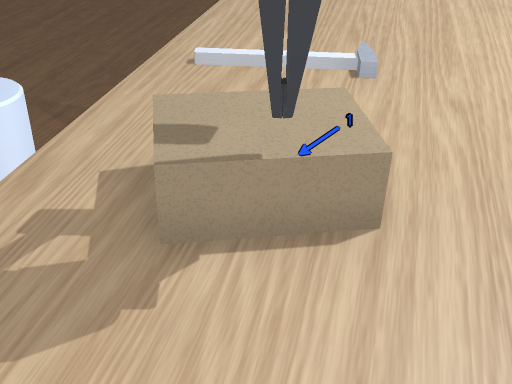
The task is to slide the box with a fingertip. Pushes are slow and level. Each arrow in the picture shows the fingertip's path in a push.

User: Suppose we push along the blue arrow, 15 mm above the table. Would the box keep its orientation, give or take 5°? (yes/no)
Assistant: no

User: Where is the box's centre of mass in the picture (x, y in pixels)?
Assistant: [261, 158]
